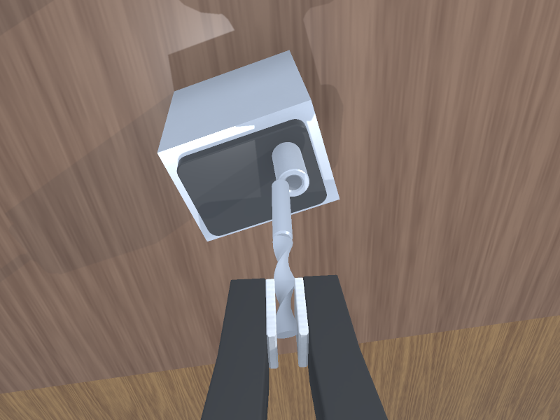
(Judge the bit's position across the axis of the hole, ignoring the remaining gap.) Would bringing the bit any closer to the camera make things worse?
Yes
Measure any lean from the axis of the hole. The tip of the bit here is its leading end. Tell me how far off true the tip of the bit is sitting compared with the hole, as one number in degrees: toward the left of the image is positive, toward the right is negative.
-5°
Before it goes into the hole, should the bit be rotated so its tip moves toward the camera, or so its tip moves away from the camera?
It should be rotated so its tip moves away from the camera.
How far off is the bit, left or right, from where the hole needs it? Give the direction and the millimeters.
5 mm left
